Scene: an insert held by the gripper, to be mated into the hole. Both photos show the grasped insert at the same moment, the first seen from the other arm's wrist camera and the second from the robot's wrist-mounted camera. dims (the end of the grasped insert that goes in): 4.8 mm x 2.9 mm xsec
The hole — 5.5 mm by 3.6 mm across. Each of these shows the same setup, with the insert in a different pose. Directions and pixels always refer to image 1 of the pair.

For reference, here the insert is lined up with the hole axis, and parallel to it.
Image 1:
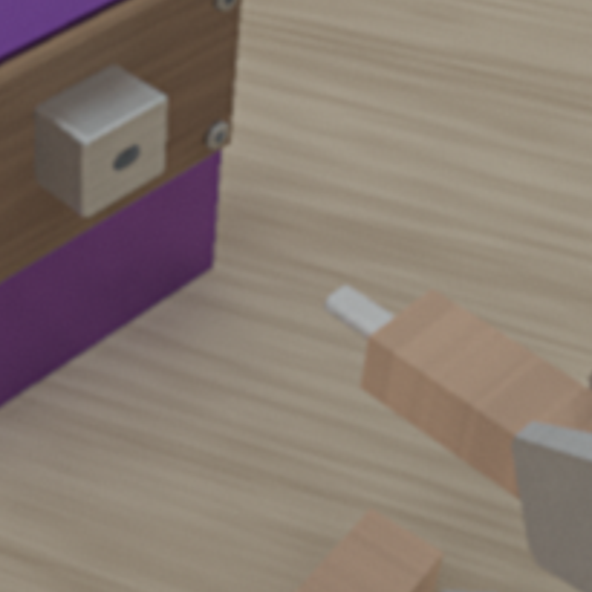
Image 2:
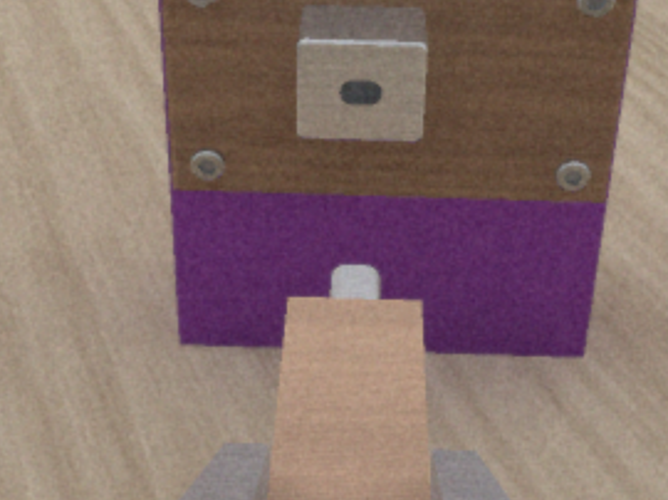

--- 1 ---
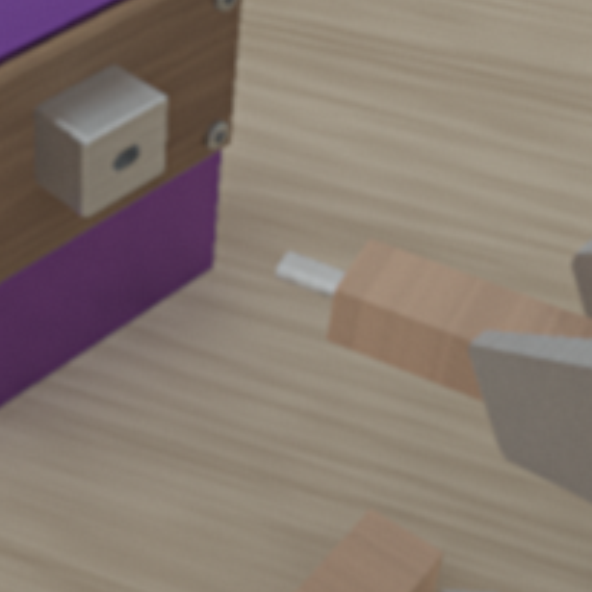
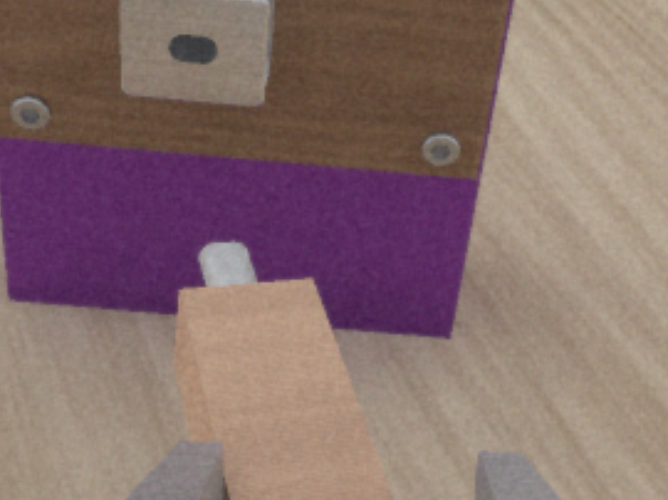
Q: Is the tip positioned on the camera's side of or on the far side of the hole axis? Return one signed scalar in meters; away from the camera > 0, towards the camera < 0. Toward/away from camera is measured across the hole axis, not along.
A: 0.010
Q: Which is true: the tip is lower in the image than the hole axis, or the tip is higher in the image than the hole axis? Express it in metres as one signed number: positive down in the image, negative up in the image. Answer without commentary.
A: 0.000
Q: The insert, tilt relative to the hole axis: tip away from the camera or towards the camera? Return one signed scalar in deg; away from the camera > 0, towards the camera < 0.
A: -11

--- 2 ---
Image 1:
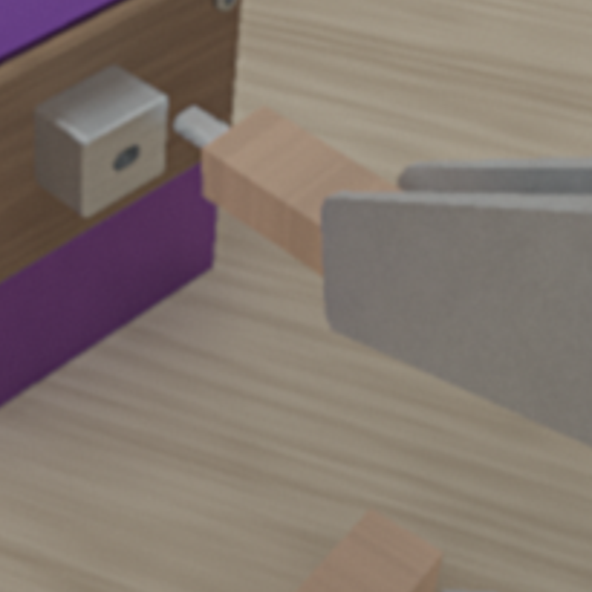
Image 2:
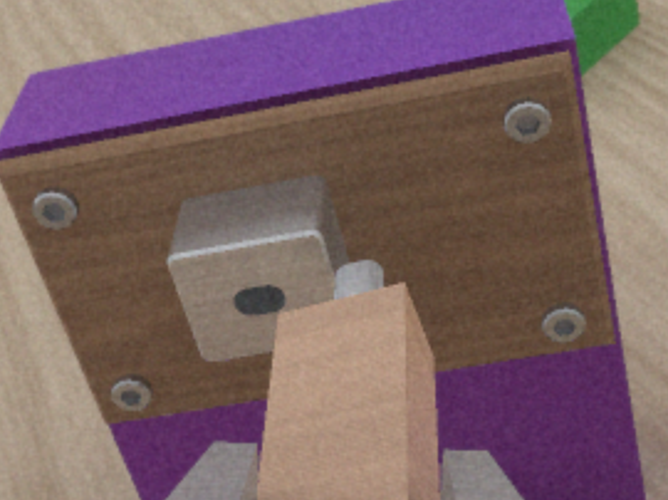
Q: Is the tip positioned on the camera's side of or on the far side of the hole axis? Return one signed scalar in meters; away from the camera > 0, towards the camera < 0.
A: 0.006
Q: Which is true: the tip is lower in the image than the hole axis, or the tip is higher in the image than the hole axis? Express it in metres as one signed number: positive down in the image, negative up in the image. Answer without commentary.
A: -0.009
